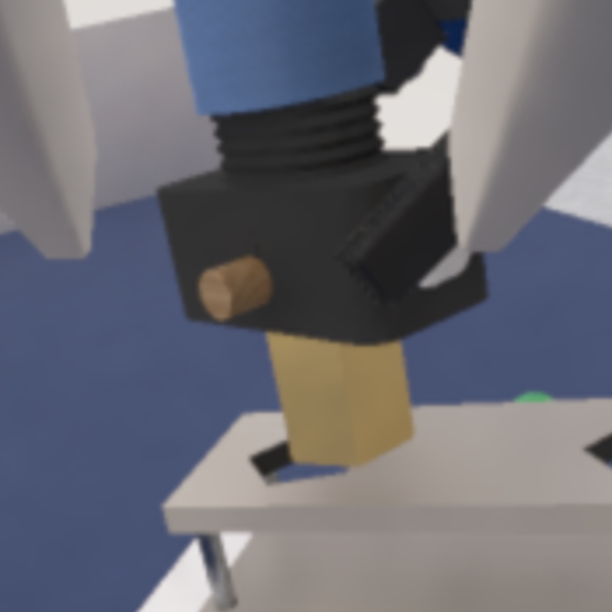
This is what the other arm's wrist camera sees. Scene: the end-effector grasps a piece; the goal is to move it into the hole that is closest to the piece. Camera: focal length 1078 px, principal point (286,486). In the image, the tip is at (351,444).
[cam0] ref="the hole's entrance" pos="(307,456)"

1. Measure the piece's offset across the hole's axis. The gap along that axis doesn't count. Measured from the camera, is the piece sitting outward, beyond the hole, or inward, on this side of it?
Inward
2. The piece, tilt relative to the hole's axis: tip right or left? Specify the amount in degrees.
0°
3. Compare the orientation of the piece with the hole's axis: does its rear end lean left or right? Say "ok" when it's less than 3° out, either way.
ok
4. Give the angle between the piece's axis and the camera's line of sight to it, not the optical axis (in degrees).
68°
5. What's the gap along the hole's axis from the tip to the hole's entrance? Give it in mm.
8.2 mm
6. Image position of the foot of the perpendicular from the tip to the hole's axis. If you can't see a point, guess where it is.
(299,420)
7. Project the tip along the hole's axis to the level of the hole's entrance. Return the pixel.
(358,482)
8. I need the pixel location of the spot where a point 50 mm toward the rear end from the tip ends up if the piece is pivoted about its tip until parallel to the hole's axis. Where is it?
(303,180)
